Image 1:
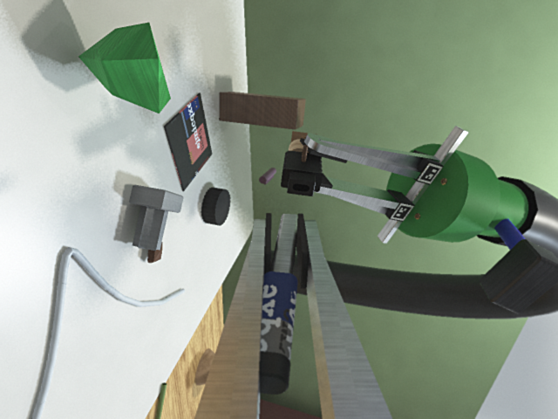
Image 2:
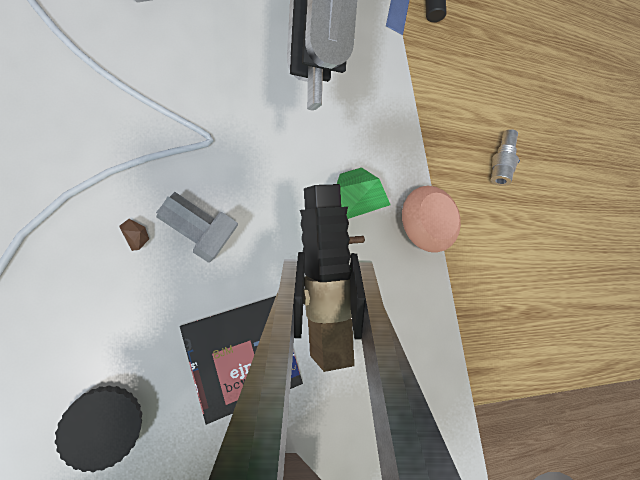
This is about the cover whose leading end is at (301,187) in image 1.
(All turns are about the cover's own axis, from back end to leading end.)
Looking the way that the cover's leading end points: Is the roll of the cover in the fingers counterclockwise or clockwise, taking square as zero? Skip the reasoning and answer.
Clockwise
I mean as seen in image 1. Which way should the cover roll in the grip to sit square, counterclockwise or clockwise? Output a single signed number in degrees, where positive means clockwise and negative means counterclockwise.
17
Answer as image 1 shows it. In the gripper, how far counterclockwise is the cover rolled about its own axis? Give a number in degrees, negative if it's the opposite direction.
17
